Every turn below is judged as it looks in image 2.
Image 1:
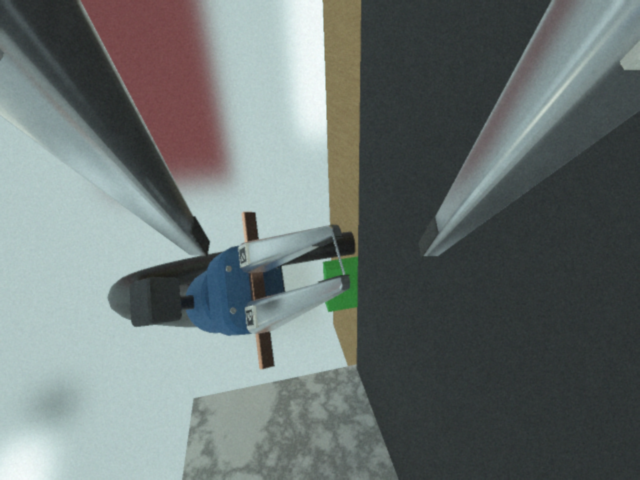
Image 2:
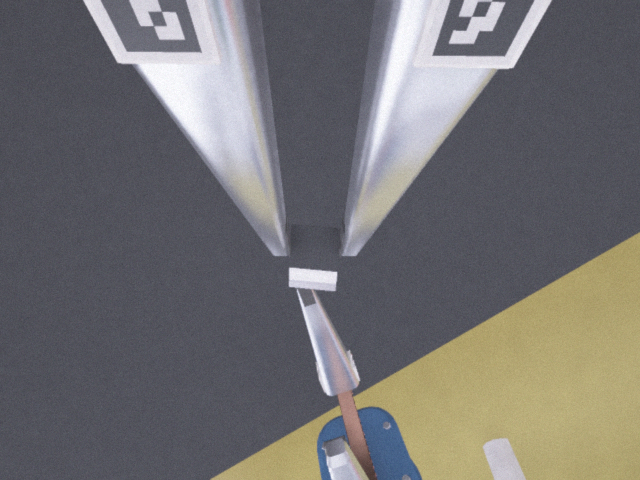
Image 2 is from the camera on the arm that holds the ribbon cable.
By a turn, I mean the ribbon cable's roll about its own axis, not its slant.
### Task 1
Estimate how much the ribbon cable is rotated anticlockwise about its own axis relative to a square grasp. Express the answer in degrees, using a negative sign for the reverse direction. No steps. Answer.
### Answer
-6
